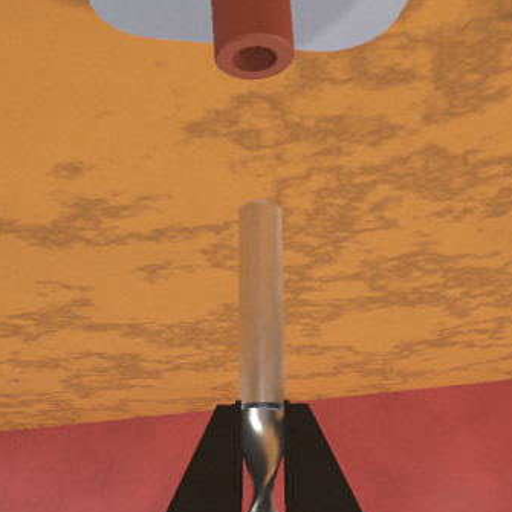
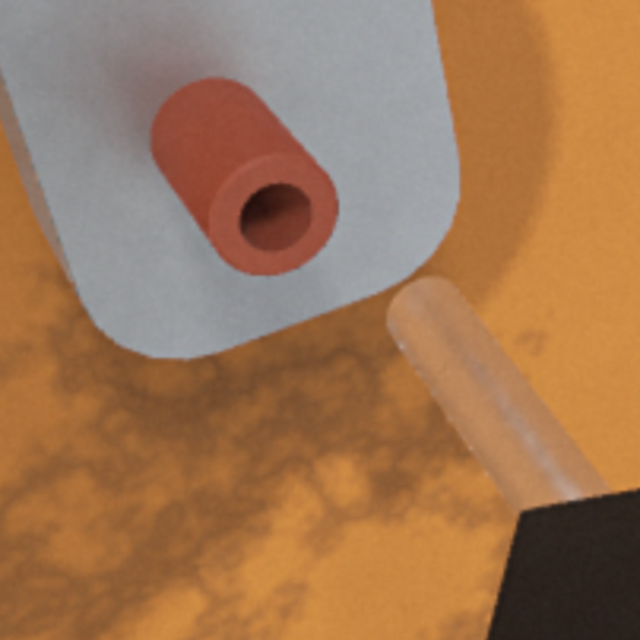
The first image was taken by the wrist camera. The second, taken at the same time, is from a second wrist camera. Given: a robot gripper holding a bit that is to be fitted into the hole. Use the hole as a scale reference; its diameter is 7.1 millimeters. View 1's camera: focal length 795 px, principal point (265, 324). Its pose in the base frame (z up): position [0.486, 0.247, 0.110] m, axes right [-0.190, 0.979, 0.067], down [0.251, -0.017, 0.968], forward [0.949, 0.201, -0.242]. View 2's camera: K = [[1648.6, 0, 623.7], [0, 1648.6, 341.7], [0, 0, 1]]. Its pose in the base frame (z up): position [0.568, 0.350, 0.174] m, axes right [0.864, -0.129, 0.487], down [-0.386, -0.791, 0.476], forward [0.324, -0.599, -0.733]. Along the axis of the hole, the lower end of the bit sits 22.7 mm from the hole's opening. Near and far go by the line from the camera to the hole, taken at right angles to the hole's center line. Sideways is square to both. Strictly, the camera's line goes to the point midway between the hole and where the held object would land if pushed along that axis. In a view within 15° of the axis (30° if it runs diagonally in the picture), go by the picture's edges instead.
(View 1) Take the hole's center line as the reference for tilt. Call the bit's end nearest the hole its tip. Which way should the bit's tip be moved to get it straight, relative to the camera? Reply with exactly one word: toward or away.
toward
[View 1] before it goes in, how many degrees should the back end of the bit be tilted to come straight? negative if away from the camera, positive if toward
-3°
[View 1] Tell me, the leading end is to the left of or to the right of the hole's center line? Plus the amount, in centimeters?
0.08 cm left
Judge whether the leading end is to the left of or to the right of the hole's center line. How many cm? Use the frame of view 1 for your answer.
0.08 cm left
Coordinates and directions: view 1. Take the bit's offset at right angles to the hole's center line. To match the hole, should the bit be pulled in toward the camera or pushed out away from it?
Pulled in
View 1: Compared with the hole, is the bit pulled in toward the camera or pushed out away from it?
Pushed out
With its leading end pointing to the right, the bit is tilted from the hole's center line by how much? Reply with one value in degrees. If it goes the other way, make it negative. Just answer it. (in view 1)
3
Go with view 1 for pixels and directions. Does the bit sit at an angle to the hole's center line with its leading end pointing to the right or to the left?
Right
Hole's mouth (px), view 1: (254, 59)
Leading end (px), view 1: (260, 207)
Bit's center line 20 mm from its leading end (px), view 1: (261, 331)
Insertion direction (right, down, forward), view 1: [-0.07, -0.97, 0.24]
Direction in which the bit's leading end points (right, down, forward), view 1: [-0.01, -0.96, 0.28]
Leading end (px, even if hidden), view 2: (421, 307)
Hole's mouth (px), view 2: (276, 217)
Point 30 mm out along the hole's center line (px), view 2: (401, 376)
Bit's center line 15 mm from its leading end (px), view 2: (494, 408)
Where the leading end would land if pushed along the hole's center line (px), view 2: (325, 196)
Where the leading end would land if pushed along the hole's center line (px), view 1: (250, 77)
